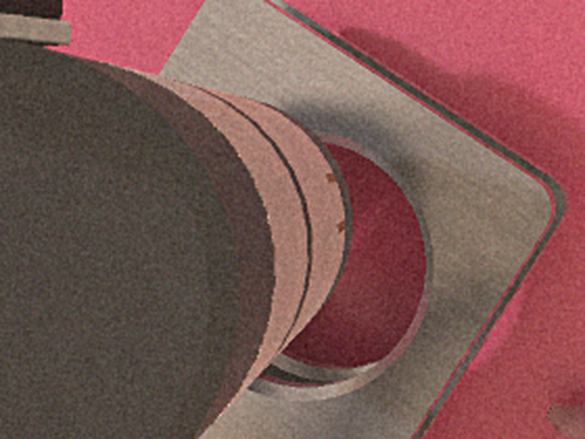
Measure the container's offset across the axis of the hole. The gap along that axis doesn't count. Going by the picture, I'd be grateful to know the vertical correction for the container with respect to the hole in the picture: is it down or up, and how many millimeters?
Down, 9.9 mm

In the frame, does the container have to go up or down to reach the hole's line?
It has to go down in the frame.

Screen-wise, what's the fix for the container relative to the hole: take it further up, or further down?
Take it further down on the screen.

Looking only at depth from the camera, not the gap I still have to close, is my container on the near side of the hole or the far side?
It's on the far side.

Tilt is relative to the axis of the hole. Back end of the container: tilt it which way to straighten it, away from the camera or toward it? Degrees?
Away from the camera, 14°

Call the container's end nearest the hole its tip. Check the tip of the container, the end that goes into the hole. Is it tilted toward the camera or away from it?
Away from it

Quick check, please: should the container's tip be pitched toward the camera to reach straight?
Yes
